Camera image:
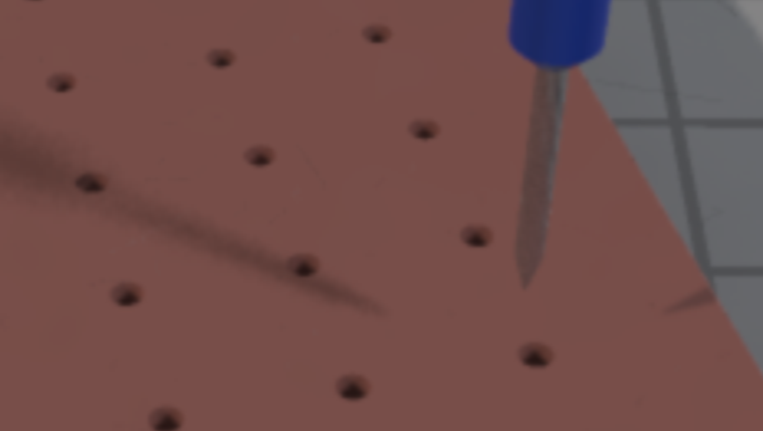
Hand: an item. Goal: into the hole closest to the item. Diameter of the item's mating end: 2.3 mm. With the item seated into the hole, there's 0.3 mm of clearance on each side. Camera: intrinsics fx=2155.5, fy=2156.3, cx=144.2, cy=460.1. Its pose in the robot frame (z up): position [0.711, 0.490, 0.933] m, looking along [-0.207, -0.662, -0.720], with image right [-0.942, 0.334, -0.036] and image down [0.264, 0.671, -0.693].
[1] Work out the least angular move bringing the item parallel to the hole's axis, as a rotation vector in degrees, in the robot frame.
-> [-1, 1, 0]

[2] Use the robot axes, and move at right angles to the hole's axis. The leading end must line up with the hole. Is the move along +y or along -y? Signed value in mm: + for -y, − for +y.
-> 1

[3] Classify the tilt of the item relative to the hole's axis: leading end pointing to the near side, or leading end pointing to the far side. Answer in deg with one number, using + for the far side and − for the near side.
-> -1

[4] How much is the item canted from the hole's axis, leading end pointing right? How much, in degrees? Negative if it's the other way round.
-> 0

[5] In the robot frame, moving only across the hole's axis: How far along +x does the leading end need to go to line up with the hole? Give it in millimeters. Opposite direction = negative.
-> -2

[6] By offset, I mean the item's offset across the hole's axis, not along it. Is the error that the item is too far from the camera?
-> No

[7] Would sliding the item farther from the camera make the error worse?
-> No

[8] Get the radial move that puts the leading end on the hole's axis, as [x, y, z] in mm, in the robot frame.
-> [-2.1, -0.5, 0.0]

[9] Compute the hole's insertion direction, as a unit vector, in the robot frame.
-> [0.00, 0.00, -1.00]

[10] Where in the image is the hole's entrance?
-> (535,354)

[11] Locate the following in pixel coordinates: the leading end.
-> (524,288)

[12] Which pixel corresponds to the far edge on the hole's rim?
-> (537,342)

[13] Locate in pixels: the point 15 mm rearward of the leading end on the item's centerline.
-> (544,130)

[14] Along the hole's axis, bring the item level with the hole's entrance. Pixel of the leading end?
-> (515,365)

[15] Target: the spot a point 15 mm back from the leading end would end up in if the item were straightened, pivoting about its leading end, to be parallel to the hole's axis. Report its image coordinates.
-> (543,131)
